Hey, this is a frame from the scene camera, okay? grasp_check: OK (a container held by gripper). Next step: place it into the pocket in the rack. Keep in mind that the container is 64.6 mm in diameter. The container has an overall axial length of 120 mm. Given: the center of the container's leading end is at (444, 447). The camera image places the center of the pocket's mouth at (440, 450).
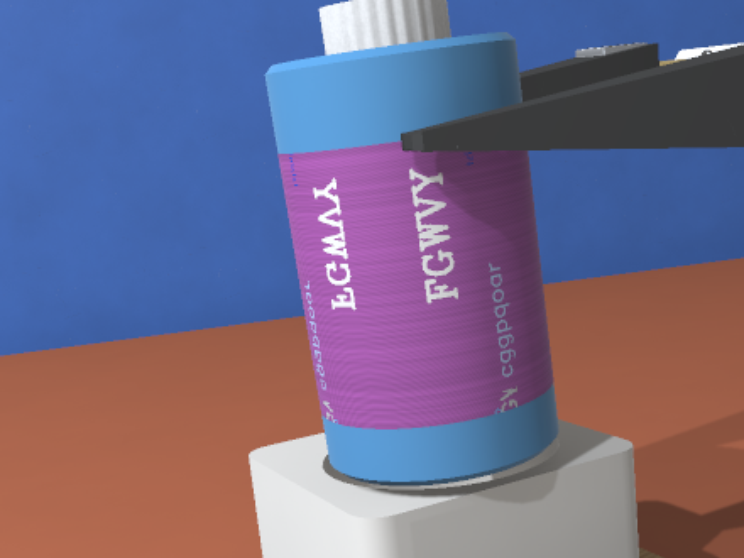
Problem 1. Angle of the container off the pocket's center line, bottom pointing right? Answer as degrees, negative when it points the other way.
2
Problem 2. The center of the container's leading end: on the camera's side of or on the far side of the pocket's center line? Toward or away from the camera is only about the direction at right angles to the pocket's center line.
Camera's side
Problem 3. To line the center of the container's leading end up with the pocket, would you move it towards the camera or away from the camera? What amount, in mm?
Away, 15 mm
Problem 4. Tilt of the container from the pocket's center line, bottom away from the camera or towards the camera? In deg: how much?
Away, 1°
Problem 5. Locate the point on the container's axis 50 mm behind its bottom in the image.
(420, 271)
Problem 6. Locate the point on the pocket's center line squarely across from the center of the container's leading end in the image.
(438, 433)
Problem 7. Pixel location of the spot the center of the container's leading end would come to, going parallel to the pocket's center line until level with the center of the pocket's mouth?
(446, 465)
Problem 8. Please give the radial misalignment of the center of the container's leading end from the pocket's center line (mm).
15 mm
